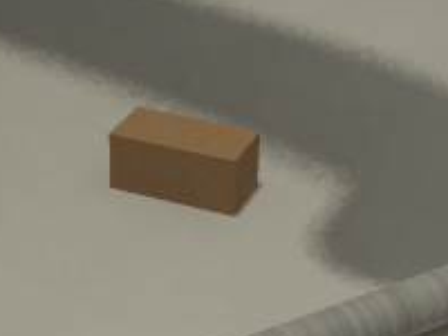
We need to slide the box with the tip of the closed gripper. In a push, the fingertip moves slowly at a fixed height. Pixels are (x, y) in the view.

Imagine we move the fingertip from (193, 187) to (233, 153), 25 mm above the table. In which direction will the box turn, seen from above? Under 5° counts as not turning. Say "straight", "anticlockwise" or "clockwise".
anticlockwise
